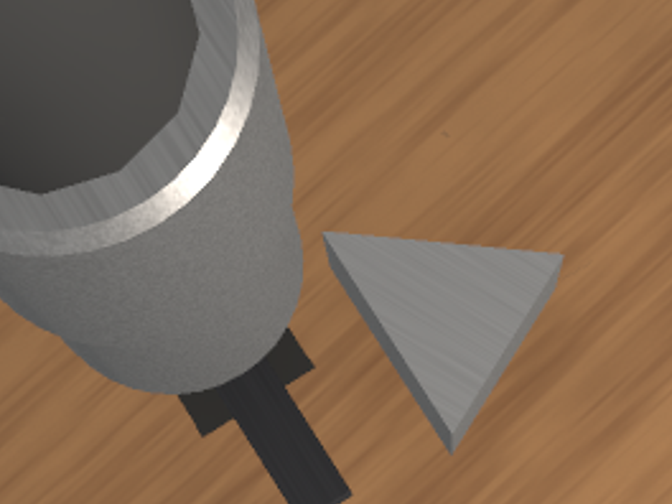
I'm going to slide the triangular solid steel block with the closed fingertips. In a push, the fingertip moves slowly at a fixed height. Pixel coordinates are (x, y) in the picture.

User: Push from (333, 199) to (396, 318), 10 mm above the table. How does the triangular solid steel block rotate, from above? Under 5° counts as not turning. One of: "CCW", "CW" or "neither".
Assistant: CCW
